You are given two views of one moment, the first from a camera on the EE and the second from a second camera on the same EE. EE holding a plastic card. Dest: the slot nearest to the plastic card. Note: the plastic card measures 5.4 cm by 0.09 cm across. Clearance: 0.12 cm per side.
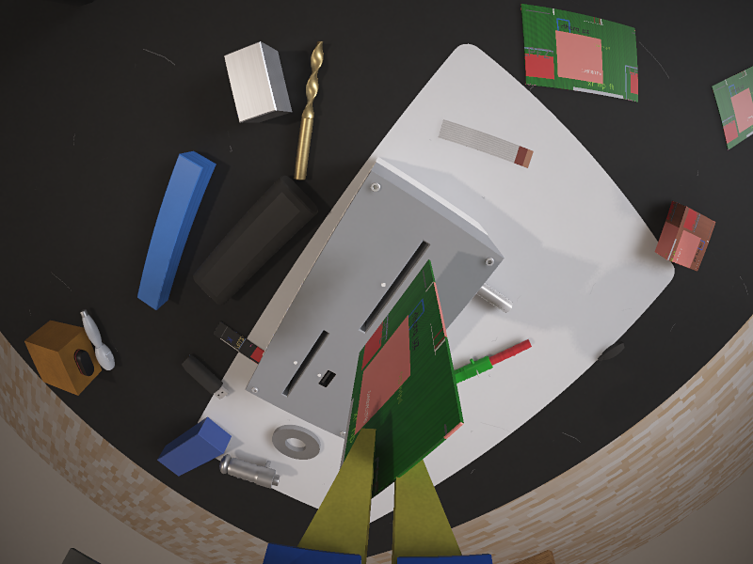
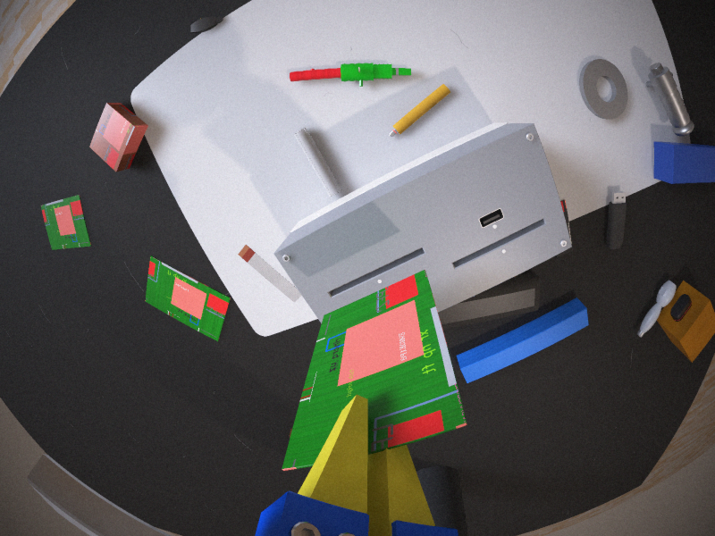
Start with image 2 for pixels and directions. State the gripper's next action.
Move the plastic card 1 mm to the right. Then slide it straight in.

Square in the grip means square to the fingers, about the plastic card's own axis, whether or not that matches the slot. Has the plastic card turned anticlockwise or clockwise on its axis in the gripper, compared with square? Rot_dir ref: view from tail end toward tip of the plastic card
Clockwise
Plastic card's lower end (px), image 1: (392, 309)
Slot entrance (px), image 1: (392, 289)
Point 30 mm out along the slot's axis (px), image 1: (391, 322)
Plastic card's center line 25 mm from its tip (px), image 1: (391, 342)
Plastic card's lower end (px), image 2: (372, 294)
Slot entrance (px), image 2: (375, 273)
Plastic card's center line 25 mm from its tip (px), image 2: (371, 323)
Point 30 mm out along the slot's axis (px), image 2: (374, 302)
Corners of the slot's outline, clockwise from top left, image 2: (328, 292), (422, 248), (424, 253), (331, 297)
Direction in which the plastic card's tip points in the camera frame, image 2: [0.06, -0.41, 0.91]
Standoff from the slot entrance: 21 mm
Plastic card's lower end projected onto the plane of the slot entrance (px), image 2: (373, 274)
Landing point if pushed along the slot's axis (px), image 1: (393, 287)
